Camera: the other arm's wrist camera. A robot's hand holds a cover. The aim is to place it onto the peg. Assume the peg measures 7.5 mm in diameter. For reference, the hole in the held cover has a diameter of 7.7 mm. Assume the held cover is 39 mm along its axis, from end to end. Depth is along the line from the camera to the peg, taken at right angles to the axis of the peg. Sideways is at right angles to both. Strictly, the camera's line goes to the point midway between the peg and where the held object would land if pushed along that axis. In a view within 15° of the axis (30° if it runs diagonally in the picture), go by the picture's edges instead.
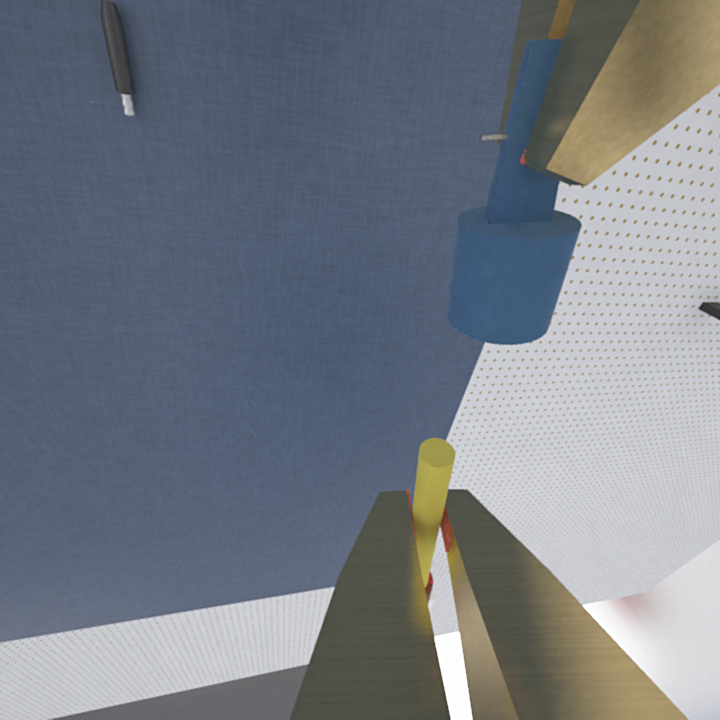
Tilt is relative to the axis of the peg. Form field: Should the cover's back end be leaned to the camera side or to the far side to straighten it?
The back end should be leaned 2° to the camera side.
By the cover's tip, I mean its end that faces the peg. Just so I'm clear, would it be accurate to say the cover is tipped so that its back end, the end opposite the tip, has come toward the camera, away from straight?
No
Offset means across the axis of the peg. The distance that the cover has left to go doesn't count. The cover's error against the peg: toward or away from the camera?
Away
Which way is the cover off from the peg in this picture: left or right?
right
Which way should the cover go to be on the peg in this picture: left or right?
left
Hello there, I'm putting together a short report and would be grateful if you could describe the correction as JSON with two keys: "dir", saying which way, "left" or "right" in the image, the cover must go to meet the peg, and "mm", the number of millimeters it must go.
{"dir": "left", "mm": 6}
